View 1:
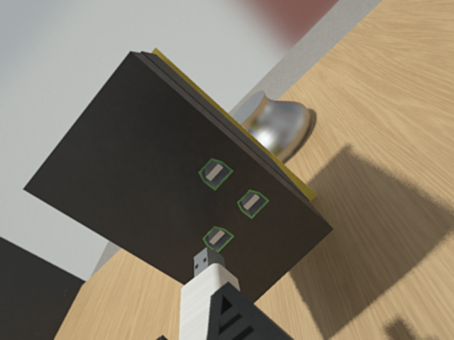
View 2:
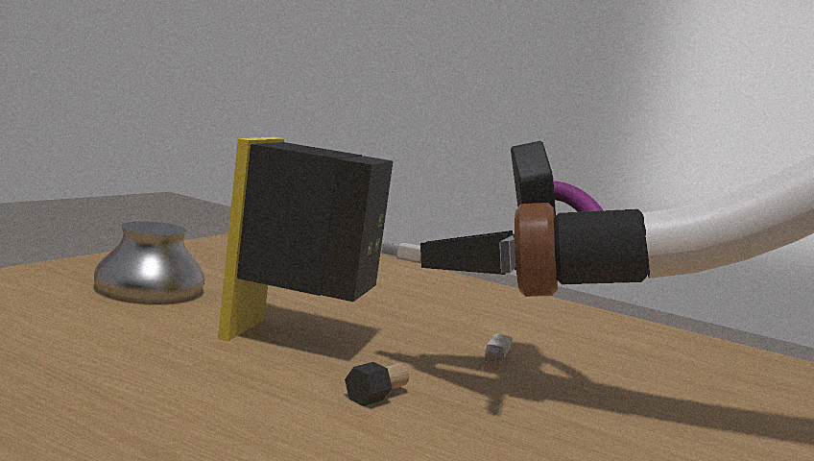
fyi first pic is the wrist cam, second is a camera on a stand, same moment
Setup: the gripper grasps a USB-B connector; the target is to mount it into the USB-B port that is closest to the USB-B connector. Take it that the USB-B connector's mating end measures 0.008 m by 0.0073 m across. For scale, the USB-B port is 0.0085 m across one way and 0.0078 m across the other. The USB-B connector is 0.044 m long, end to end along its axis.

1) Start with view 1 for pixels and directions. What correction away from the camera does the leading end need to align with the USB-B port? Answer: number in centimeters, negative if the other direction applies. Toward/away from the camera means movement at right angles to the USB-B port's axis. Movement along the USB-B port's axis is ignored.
0.06
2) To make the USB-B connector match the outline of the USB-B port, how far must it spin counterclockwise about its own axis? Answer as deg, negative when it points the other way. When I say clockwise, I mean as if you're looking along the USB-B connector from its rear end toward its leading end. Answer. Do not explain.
6
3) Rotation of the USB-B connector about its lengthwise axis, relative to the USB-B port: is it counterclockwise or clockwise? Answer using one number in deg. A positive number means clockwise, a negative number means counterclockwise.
6
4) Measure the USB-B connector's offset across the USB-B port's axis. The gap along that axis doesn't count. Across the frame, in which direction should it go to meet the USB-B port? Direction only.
right
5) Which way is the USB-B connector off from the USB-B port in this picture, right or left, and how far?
Left, 4.4 mm
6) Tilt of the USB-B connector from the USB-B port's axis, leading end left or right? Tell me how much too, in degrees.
Right, 2°
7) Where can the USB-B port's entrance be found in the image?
(217, 238)
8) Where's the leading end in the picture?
(207, 257)
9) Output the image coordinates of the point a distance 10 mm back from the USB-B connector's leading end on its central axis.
(209, 279)
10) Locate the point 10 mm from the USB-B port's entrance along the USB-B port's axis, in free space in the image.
(220, 255)
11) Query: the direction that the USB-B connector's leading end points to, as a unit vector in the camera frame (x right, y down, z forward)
[-0.11, -0.38, 0.92]
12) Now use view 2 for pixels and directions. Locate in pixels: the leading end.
(384, 247)
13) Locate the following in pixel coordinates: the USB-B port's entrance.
(370, 248)
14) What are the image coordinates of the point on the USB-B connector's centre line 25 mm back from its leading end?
(417, 254)
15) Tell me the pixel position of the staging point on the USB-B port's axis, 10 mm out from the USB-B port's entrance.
(383, 251)
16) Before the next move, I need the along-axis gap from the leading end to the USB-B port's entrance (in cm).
1.09 cm
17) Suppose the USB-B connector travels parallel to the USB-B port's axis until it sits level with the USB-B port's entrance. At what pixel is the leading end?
(369, 244)
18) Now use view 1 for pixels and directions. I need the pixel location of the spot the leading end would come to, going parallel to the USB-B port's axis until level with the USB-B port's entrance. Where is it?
(205, 239)
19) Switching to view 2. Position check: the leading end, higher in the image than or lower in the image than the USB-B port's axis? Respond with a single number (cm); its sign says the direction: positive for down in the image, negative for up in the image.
-0.26
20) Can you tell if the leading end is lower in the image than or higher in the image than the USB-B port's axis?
Higher
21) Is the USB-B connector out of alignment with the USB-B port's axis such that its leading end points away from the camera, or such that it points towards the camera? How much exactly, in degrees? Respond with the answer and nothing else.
Away, 3°
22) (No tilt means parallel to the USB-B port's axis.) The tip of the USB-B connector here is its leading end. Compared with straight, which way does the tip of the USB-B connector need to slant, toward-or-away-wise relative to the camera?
Toward the camera
